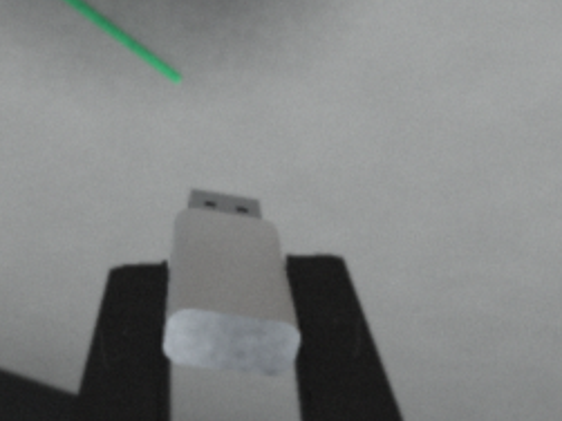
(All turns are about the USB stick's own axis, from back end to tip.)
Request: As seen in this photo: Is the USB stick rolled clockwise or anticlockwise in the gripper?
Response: Clockwise
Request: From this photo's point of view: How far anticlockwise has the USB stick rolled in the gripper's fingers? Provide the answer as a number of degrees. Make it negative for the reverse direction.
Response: -13
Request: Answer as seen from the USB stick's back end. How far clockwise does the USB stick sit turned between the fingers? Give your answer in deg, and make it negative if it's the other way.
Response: 13
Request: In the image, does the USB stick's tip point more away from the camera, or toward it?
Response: Away
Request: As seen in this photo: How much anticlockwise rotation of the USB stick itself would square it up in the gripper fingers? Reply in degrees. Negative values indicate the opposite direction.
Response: 13
